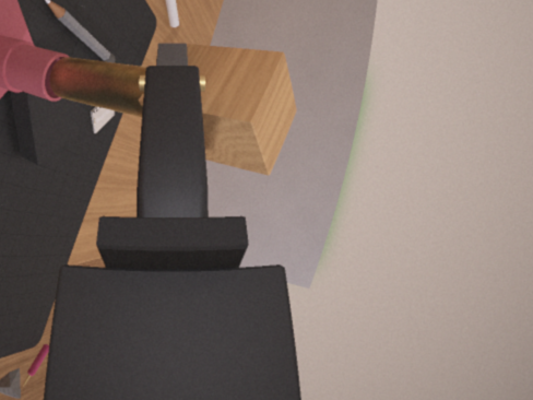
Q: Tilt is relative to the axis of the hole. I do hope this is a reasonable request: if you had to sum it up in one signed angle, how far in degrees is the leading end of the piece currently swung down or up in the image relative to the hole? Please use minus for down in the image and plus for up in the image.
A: -3°

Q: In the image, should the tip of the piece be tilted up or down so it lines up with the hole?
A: up

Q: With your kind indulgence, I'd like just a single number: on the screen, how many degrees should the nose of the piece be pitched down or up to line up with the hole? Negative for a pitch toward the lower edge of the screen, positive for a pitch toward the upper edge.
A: +3°

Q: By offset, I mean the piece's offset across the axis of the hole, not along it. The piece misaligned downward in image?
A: No

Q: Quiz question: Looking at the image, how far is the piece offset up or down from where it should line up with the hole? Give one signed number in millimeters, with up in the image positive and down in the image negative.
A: +1.1 mm

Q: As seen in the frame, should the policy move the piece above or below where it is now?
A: Below

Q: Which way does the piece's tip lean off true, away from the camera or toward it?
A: Away

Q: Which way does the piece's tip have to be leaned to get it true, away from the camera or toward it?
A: Toward

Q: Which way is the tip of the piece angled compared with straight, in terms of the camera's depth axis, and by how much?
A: Away from the camera, 15°

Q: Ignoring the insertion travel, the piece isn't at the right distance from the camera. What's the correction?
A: Bring it closer to the camera.

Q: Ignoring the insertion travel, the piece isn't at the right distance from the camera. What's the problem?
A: It's too far from the camera.
